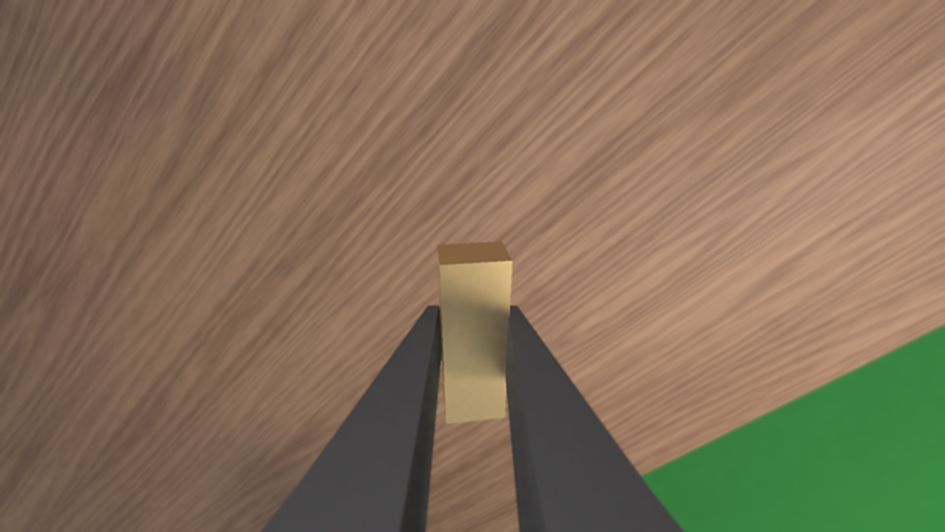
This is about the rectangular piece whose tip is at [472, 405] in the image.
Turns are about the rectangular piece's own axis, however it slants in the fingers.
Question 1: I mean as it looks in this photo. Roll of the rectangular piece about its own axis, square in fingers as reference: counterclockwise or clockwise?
Counterclockwise
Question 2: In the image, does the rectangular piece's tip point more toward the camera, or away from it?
Away
